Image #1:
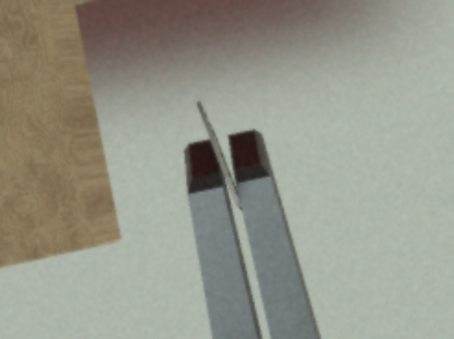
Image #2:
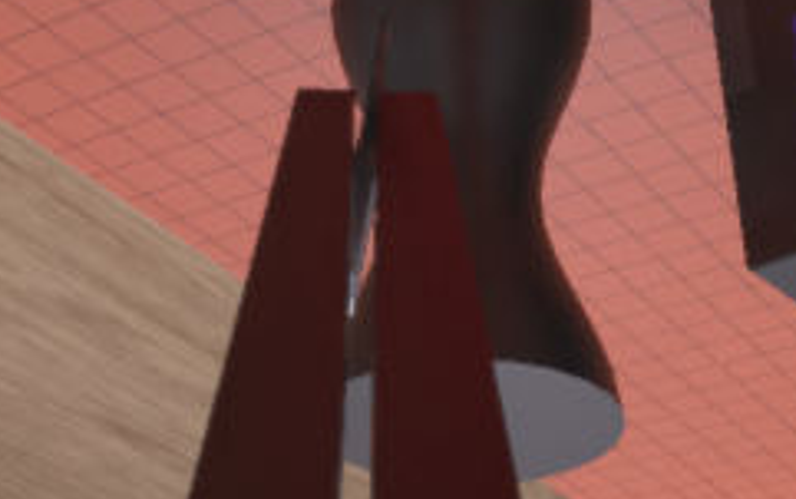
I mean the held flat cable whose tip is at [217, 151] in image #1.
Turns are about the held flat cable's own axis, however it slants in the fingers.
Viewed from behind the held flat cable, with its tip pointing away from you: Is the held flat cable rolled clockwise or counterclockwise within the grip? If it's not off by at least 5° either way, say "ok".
Clockwise
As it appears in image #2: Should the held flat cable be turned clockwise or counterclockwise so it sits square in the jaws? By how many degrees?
9.3° counterclockwise
